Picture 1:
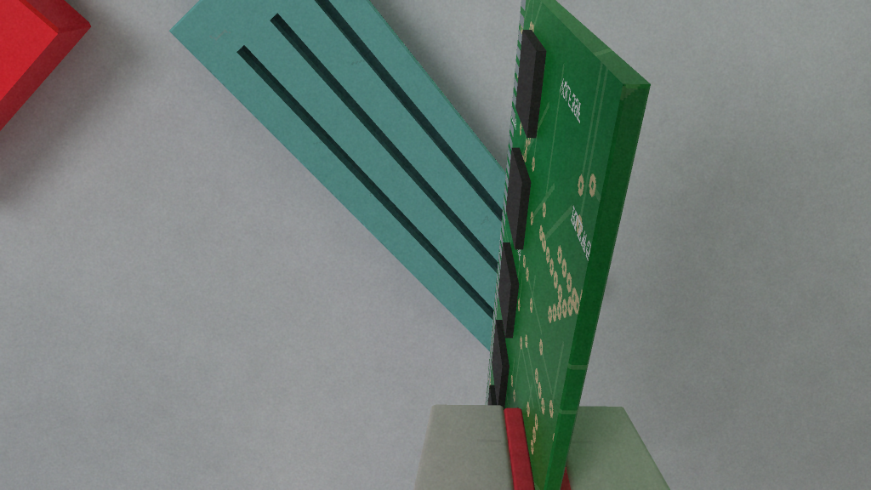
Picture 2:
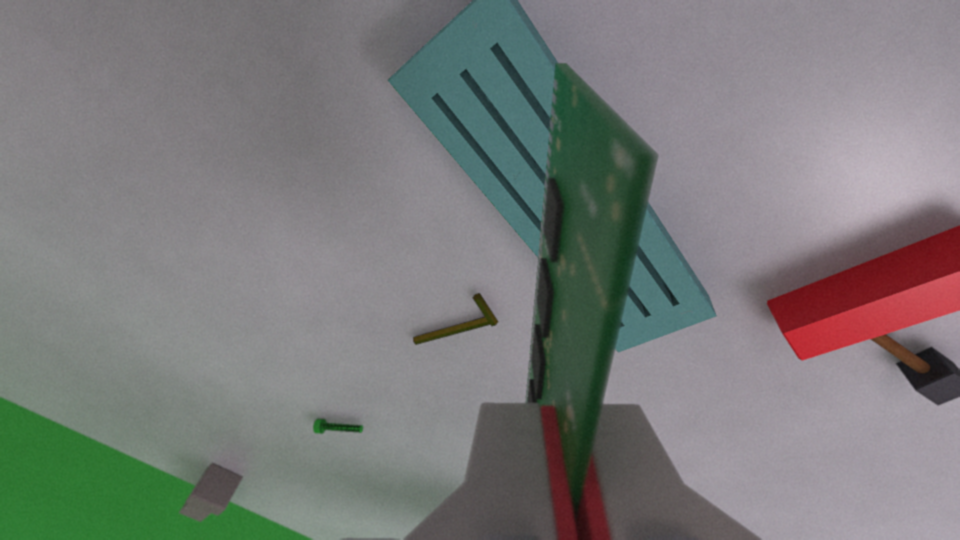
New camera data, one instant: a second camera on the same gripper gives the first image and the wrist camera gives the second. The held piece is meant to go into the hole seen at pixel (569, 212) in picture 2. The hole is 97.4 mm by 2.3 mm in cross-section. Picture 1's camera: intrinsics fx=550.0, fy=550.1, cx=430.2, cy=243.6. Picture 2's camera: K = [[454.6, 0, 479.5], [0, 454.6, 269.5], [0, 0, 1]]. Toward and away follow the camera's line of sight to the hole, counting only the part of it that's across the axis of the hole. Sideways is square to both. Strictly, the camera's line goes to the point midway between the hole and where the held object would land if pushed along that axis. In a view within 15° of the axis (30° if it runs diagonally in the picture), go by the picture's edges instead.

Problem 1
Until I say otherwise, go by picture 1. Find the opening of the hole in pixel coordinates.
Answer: x=422, y=183

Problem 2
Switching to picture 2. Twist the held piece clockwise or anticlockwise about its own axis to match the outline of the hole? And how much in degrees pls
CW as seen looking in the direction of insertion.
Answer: Anticlockwise, 39.0°

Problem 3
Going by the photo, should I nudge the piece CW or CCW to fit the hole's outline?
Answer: Nudge it 39.0° CCW.

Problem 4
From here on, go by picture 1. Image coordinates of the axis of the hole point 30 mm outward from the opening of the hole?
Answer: x=439, y=236

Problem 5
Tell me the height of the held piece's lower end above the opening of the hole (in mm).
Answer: 47.5 mm

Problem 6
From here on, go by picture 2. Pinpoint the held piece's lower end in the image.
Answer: x=536, y=316

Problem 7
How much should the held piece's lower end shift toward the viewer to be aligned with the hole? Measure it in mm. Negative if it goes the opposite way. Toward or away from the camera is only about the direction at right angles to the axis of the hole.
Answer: -3.7

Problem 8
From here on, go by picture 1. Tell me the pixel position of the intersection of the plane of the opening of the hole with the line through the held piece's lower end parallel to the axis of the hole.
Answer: x=453, y=193

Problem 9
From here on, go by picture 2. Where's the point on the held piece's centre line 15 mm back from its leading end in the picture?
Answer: x=544, y=368

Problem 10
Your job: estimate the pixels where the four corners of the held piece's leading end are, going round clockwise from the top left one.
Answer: x=553, y=80, x=564, y=80, x=526, y=454, x=520, y=454

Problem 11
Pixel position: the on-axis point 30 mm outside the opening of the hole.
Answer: x=571, y=277

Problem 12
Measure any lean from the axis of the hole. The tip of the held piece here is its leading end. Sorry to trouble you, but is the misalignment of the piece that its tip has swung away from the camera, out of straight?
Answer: Yes

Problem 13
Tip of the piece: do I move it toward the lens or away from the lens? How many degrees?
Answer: Toward the lens, 5.4°

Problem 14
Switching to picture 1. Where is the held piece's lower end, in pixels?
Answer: x=499, y=294

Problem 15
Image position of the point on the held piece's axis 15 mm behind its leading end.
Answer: x=509, y=356

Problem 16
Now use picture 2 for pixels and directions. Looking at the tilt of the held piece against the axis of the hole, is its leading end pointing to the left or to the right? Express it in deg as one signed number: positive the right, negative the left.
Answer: -8.1

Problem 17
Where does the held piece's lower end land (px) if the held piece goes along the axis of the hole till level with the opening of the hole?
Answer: x=543, y=201

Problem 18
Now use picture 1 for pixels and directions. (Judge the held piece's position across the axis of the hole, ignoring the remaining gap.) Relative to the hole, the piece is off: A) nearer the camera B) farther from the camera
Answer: B
